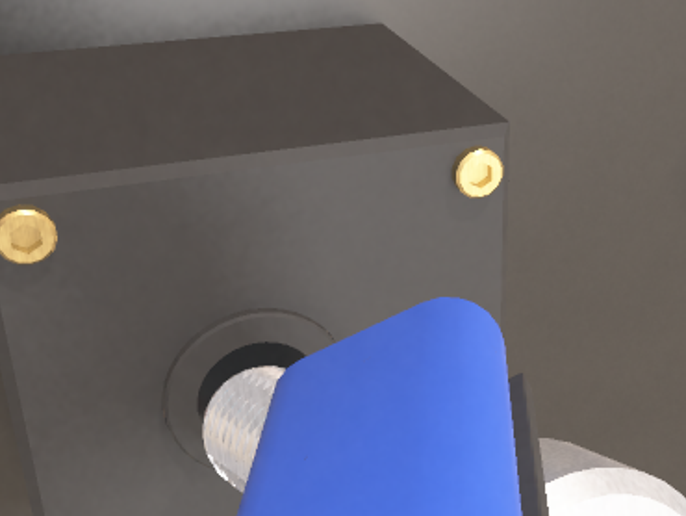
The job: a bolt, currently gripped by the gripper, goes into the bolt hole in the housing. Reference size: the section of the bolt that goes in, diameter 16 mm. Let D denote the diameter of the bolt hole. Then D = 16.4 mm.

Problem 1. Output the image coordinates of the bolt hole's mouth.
(260, 397)

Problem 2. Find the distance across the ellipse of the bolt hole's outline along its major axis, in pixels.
126

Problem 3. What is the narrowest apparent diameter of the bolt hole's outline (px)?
103

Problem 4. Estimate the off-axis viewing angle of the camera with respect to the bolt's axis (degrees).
22

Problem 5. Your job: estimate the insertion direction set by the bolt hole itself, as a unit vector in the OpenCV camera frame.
[-0.44, -0.47, 0.77]

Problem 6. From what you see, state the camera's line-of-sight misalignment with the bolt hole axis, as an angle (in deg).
33

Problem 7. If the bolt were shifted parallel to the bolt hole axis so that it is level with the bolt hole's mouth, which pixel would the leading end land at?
(246, 394)

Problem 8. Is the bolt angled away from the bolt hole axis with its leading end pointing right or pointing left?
Left

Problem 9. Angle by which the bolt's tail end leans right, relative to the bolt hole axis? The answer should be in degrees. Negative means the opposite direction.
11

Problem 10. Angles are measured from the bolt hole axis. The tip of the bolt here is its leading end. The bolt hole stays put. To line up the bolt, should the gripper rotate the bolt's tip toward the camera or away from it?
Rotate the tip 15° toward the camera.

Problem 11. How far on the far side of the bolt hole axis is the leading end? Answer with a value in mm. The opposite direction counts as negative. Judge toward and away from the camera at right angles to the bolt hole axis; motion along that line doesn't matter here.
-1.3

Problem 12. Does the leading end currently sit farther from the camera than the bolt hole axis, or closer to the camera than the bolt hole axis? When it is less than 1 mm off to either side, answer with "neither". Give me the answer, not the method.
Closer
